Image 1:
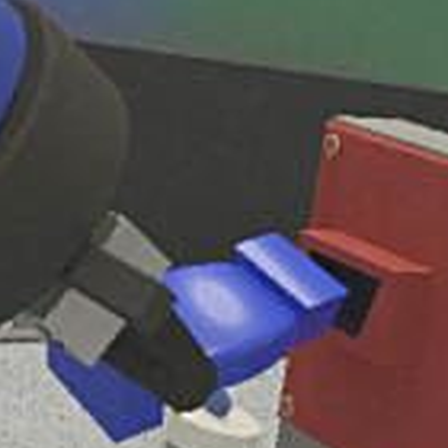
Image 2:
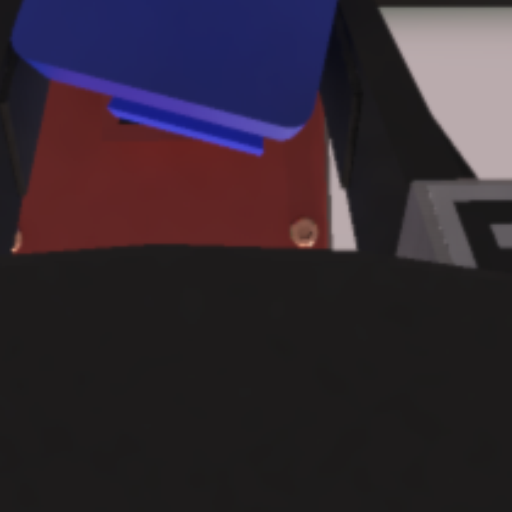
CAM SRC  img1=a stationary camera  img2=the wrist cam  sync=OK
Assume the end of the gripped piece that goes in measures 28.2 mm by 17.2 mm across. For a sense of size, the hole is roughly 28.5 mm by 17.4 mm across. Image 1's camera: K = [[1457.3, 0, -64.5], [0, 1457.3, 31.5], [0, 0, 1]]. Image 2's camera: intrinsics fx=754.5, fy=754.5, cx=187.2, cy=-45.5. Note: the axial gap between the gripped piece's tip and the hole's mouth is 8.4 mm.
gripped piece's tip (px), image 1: (308, 287)
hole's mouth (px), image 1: (338, 295)
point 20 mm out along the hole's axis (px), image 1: (277, 296)
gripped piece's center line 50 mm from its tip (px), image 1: (149, 345)
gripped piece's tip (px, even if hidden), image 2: (199, 92)
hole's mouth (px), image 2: (187, 79)
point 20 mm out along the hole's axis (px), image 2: (186, 92)
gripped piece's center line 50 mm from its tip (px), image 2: (188, 33)
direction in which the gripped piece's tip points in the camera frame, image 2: [0.04, 0.33, 0.94]
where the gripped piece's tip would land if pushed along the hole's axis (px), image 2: (198, 86)
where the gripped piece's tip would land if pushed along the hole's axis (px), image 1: (333, 287)

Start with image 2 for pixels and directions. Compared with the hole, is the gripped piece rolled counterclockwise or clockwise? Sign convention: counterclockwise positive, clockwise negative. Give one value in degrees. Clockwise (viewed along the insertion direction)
-16

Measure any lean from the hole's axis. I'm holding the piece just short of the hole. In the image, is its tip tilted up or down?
Down

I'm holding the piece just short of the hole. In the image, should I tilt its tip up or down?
Up

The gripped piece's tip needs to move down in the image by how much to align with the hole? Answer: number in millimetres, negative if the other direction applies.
-1.4

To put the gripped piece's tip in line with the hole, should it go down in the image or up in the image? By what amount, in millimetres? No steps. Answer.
up, 1.4 mm

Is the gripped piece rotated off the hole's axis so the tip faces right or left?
right

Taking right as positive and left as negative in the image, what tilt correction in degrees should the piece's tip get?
-2°

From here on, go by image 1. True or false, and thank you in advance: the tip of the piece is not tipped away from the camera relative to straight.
True

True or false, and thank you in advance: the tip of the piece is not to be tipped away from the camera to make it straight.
False
